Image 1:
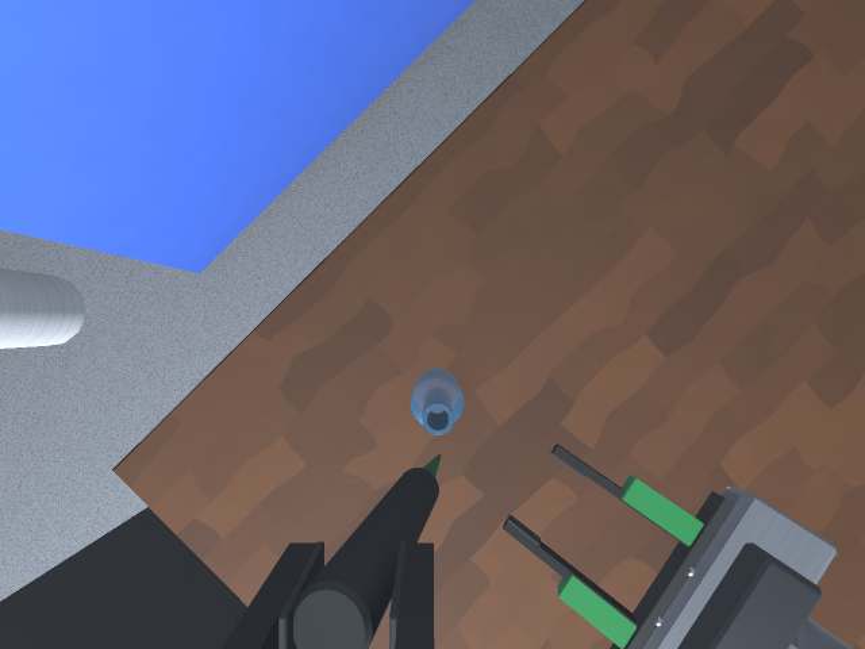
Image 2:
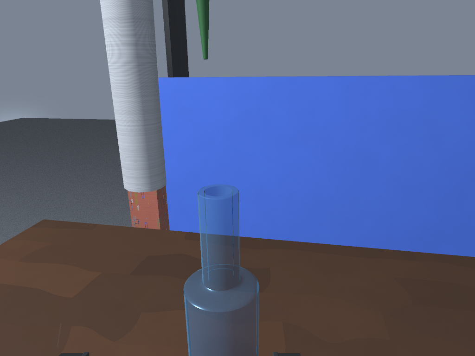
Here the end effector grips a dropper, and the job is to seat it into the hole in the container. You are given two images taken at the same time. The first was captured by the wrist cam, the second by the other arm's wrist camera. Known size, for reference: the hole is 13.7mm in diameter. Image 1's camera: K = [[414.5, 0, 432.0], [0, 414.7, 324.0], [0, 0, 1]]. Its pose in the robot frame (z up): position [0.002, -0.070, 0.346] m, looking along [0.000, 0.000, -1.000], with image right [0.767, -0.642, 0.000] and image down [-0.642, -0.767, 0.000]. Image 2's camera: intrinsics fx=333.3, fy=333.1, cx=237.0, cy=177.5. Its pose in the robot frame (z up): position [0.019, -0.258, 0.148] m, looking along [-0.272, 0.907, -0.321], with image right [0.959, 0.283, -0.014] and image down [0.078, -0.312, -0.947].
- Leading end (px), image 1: (439, 456)
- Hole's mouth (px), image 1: (438, 419)
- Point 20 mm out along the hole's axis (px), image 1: (438, 427)
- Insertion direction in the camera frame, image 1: [0.00, 0.00, 1.00]
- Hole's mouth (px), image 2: (218, 191)
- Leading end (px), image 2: (205, 59)
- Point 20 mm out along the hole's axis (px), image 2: (216, 150)
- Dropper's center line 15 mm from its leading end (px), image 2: (203, 21)
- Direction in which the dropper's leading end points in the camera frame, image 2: [0.04, 0.99, 0.14]
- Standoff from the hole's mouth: 60 mm
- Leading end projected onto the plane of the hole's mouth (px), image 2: (211, 192)
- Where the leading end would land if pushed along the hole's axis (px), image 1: (437, 425)
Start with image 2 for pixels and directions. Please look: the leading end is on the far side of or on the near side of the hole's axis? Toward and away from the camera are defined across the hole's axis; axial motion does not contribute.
Near side
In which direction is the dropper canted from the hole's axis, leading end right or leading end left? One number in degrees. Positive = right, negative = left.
1
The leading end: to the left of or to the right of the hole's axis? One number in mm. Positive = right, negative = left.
-3
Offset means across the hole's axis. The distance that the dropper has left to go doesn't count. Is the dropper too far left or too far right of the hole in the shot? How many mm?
Left, 3 mm
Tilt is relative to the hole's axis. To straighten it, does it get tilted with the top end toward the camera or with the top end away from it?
Top toward
